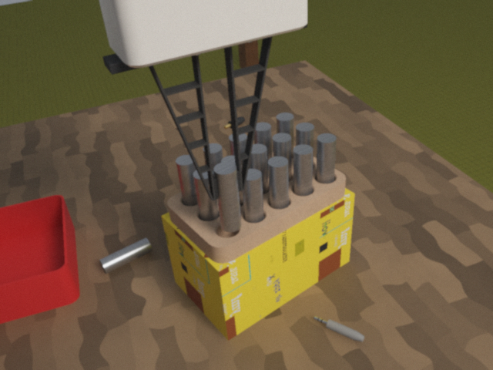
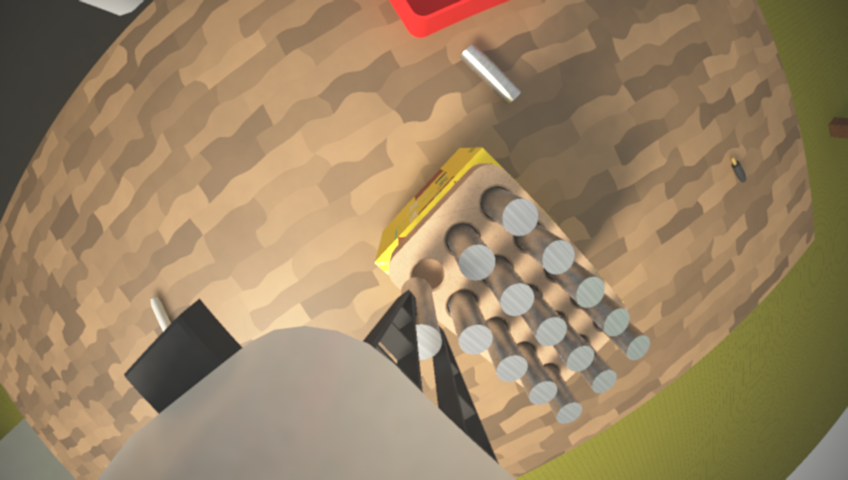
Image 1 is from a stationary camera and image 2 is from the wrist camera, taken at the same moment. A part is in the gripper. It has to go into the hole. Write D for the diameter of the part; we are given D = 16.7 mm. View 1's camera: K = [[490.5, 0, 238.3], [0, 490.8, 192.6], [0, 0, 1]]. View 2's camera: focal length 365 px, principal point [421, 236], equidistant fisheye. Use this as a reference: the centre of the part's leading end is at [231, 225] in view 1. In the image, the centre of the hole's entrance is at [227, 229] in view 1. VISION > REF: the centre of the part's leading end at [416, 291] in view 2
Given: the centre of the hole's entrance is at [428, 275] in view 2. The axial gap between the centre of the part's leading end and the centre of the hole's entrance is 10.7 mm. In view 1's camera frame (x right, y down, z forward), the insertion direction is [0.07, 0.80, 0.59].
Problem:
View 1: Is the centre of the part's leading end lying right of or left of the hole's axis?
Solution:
Right
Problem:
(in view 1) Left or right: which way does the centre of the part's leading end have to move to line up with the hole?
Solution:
Left
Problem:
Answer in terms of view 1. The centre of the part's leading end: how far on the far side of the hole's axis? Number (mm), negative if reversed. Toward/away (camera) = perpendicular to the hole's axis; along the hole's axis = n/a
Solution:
-8
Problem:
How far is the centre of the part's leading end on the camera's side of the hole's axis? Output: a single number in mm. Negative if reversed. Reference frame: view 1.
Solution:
+8
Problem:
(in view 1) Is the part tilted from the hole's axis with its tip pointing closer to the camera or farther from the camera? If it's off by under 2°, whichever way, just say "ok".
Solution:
ok
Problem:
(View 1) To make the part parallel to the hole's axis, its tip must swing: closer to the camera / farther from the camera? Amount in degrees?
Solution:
0°
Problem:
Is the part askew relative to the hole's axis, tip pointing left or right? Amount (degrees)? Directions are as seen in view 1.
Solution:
0°
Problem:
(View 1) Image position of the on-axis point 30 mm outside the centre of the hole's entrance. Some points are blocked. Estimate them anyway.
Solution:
[224, 200]
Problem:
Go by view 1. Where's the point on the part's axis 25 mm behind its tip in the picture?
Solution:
[228, 200]
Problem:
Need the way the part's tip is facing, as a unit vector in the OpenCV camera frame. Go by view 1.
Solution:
[0.07, 0.80, 0.59]
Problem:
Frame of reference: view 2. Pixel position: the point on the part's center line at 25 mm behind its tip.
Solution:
[418, 311]
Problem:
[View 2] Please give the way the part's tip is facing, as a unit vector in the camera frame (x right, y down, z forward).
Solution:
[-0.05, -0.23, 0.97]
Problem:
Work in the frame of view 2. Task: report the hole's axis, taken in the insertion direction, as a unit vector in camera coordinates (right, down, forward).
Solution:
[-0.05, -0.23, 0.97]
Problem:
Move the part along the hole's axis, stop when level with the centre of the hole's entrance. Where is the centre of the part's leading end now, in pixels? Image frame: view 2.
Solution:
[415, 284]
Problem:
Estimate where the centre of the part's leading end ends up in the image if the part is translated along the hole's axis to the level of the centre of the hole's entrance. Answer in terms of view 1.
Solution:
[232, 235]
